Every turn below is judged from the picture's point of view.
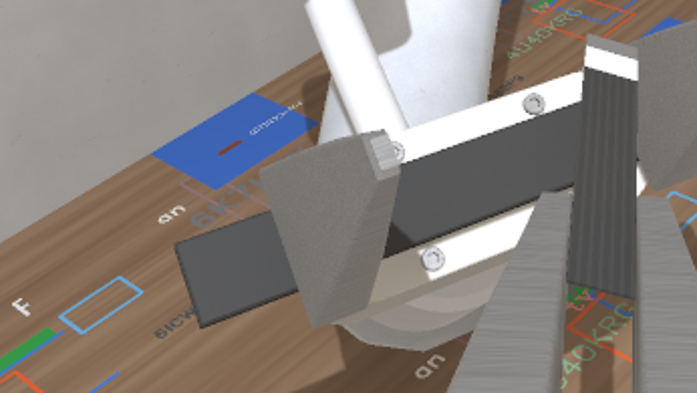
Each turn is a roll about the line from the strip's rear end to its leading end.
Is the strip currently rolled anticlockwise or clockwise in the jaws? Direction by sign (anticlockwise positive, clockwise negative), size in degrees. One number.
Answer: -15
